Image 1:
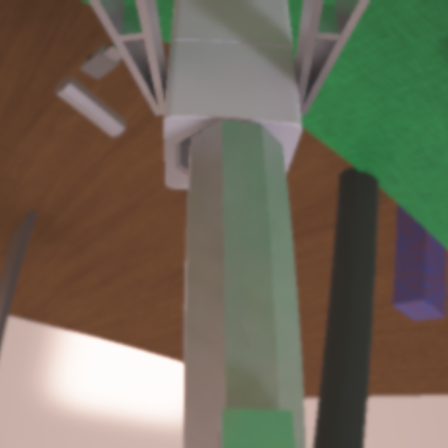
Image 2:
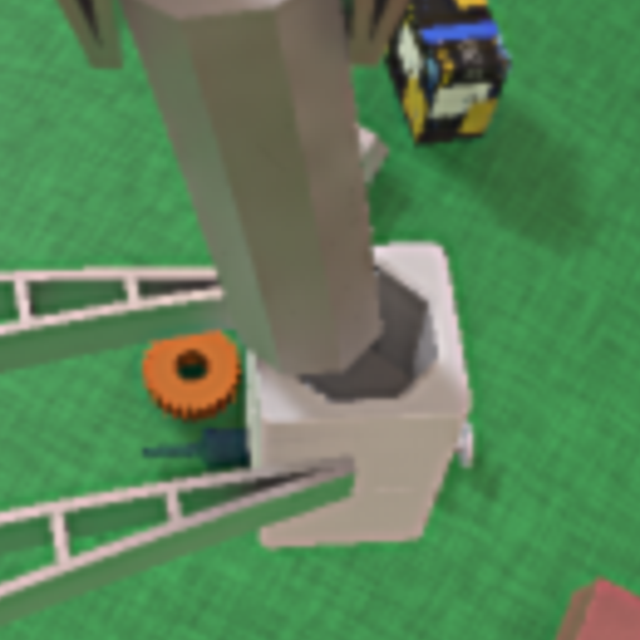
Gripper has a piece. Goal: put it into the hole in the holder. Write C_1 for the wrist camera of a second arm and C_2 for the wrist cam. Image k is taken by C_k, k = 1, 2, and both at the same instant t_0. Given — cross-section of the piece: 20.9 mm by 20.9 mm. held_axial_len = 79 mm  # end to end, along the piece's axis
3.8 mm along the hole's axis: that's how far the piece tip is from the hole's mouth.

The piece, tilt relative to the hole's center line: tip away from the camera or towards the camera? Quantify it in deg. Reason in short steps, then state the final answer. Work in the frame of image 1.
If it were straight, the piece would be seen about 53° from end-on
It's seen about 44° from end-on
Its tail end leans 53 - 44 = 9° towards the camera, so its tip points away from the camera
So: away, 9°

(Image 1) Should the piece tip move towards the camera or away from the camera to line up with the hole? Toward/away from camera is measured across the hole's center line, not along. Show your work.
Image 1: tip at (234, 152), hole at (228, 158)
Image 2: tip at (308, 313), hole at (356, 328)
Let g be the gap along the axis, d the offset away from image 1's camera, and s the offset to the right in image 1
s ≈ 1.6 mm
In image 1 it looks -1.4 mm out along the axis: 0.8 g + 0.6 d = -1.4
In image 2 it looks -7.4 mm across the axis (right is positive): 0.94 d - 0.34 s = -7.4
Solving: g = 3.7 mm, d = -7.3 mm
So: away

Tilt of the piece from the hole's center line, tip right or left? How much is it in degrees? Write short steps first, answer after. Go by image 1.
Tip at (234, 152)
50 mm back along its center line: (240, 341)
If it were straight, that would be at (236, 352)
The difference has a component of 3.8 px right
At about 5.12 px/mm, that's 3.8 / 5.12 = 0.7 mm
Its tail end leans asin(0.7 / 50) = 1° that way, so its tip points left
So: left, 1°

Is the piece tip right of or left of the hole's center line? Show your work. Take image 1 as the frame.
Tip at (234, 152), hole at (228, 158)
Gap along the axis ≈ 3.8 mm
Pushed straight in, it lands at (234, 141)
Its miss has a component of 6.6 px right
Scale that way ≈ 4.13 px/mm
Offset = 6.6 / 4.13 = 1.6 mm
So: right
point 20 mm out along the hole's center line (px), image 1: (228, 224)
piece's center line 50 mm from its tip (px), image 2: (263, 111)
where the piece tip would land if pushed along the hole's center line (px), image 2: (307, 325)

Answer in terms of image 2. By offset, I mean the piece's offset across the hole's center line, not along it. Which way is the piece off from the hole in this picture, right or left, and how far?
Left, 7.4 mm

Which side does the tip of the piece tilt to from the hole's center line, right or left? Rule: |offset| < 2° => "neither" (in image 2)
right

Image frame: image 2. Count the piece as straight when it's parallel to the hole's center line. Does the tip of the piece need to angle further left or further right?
Further left
